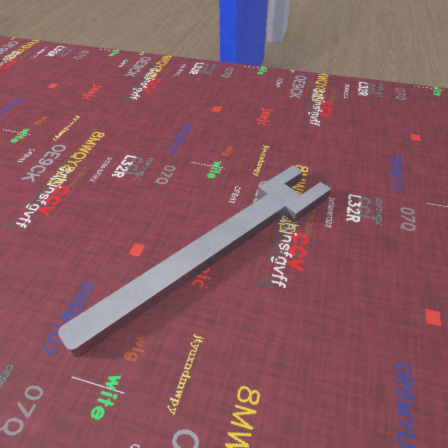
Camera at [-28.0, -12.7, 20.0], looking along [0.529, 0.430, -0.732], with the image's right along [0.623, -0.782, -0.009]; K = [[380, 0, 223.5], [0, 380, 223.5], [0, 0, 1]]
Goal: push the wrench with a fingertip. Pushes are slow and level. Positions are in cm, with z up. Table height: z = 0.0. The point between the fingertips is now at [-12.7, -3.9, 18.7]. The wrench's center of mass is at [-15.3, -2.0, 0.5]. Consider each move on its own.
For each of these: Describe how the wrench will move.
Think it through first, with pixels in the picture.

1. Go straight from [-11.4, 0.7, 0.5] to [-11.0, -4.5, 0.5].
Center of mass: [220, 241]
Path: [225, 193] to [287, 221]
Looking along the push, its line passes 4.2 cm left of the center of mass.
Pushing on the left turns it clockwise.
Answer: It slides, and turns clockwise by about 15° (seen from above).

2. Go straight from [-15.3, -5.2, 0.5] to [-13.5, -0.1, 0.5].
Center of mass: [220, 241]
Path: [259, 264] to [216, 213]
Looking along the push, its line passes 1.1 cm right of the center of mass.
Pushing on the right turns it counterclockwise.
Answer: It slides, and turns counterclockwise by about 15° (seen from above).

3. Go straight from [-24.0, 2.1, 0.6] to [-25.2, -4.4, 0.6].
Center of mass: [220, 241]
Path: [75, 295] to [134, 378]
Looking along the push, its line passes 9.3 cm right of the center of mass.
Pushing on the right turns it counterclockwise.
Answer: It slides, and turns counterclockwise by about 25° (seen from above).

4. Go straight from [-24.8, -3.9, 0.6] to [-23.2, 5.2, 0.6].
Center of mass: [220, 241]
Path: [134, 367] to [57, 261]
Looking along the push, its line passes 9.0 cm left of the center of mass.
Pushing on the left turns it clockwise.
Answer: It slides, and turns clockwise by about 30° (seen from above).

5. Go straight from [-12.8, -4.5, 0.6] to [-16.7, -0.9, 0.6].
Center of mass: [220, 241]
Path: [272, 235] to [194, 245]
Looking along the push, its line passes 0.1 cm left of the center of mass.
That leaves almost no lever to turn it.
Answer: It slides along with almost no turn.

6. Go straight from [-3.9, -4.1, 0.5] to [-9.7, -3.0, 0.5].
Center of mass: [220, 241]
Path: [329, 168] to [279, 201]
The line of the push goes through the center of mass.
That leaves almost no lever to turn it.
Answer: It slides along with almost no turn.
